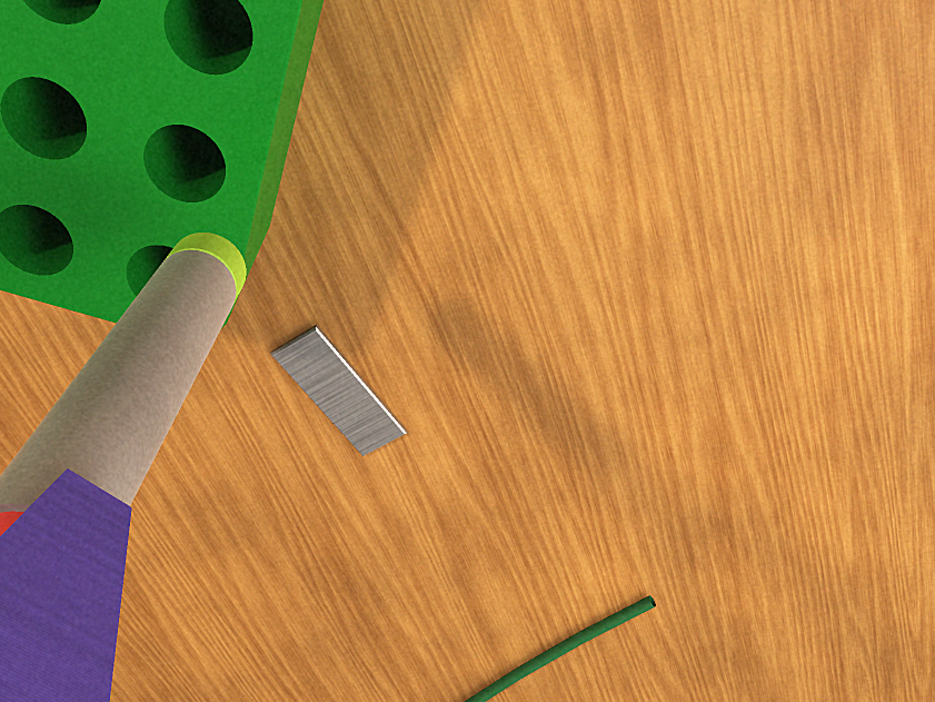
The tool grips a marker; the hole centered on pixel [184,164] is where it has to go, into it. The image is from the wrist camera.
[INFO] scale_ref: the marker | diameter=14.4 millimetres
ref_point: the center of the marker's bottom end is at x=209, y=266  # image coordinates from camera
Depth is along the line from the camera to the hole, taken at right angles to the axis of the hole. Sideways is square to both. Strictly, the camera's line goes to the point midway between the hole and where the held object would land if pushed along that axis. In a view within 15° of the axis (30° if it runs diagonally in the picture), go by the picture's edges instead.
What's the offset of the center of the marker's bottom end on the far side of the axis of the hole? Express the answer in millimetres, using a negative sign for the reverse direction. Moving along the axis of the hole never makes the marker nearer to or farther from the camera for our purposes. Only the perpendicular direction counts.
2.2

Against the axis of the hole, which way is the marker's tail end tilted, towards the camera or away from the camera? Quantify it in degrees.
towards, 6°

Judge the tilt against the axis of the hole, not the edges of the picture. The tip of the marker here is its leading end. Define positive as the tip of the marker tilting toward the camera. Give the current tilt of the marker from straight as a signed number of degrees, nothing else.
-6
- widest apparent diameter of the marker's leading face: 67 px
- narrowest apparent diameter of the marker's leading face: 58 px
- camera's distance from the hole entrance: 21.6 cm
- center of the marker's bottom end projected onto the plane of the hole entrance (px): x=239, y=209
